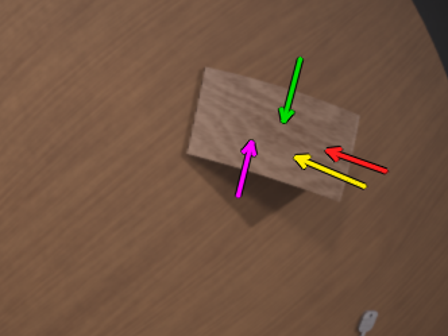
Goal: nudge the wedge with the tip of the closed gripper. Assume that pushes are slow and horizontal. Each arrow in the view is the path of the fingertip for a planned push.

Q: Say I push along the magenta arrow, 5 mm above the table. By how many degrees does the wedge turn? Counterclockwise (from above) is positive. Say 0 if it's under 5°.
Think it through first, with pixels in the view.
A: The push goes from [238, 195] to [251, 142].
In the view, it goes mostly up.
The center of mass is at [289, 138]. Projected to the push's height, it's at [282, 137].
The push's line passes left of the center of mass.
Pushing up, left of the center of mass, turns it clockwise.
Answer: -26
